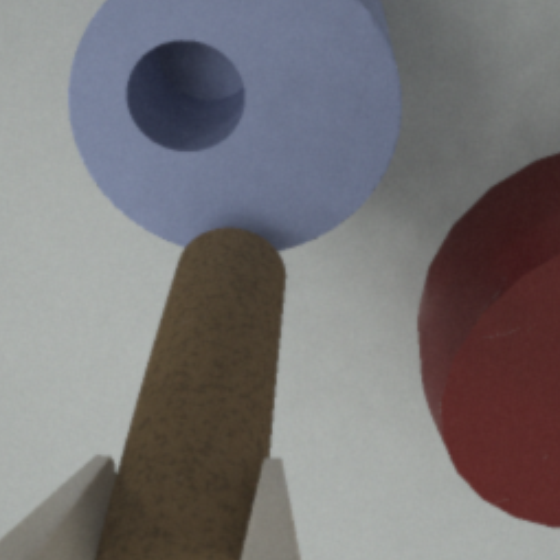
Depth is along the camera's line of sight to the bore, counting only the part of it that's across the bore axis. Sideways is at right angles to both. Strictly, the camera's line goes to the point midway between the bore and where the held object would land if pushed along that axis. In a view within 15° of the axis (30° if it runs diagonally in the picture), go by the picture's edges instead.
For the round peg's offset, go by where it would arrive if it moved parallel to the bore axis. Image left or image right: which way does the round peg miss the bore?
Image right

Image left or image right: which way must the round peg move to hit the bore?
Image left

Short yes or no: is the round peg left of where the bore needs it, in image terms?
No

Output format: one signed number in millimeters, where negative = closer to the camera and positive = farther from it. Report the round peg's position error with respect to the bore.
33.6

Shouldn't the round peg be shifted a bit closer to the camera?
Yes

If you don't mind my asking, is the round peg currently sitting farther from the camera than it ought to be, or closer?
farther
